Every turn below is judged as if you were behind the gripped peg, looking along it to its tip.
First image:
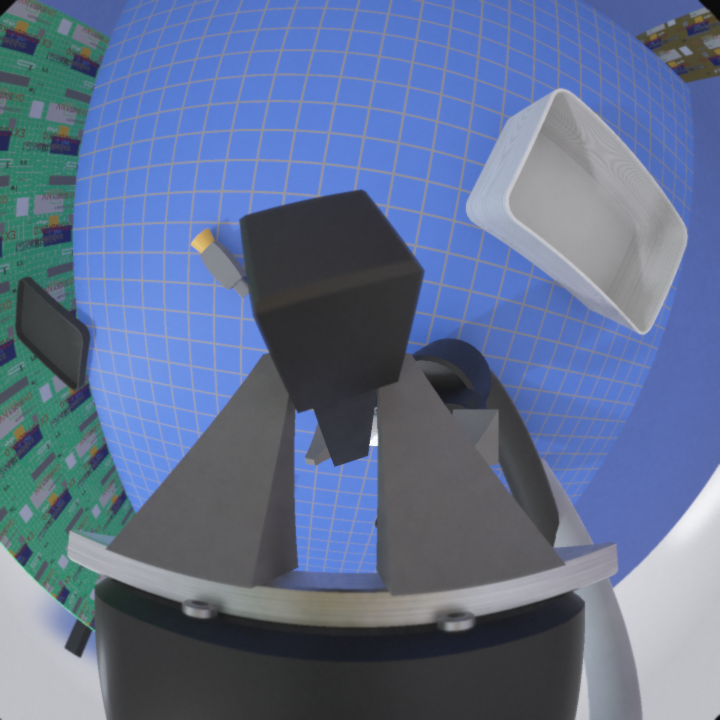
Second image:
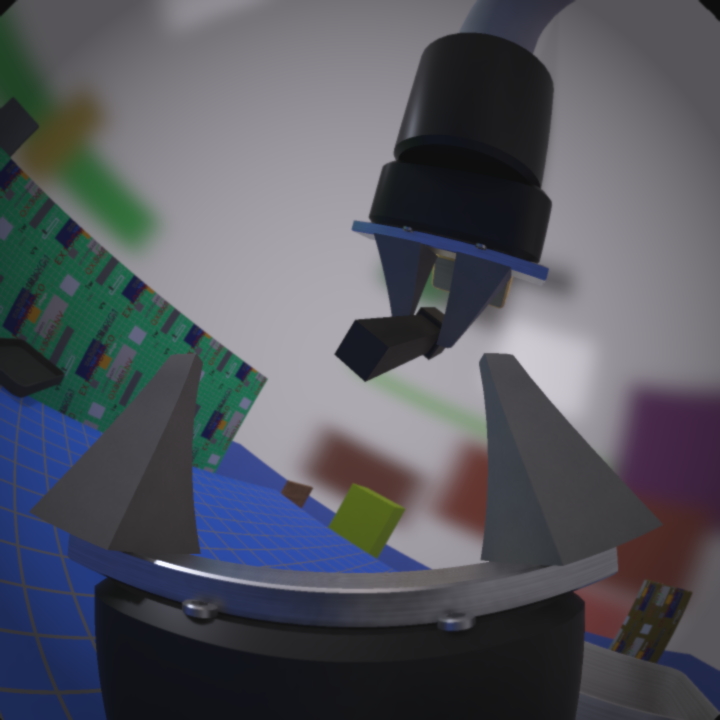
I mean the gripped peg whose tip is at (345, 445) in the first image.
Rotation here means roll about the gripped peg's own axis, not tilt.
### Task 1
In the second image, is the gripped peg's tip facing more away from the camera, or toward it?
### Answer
Toward
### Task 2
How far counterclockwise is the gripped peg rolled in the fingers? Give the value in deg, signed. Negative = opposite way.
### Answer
+19.2
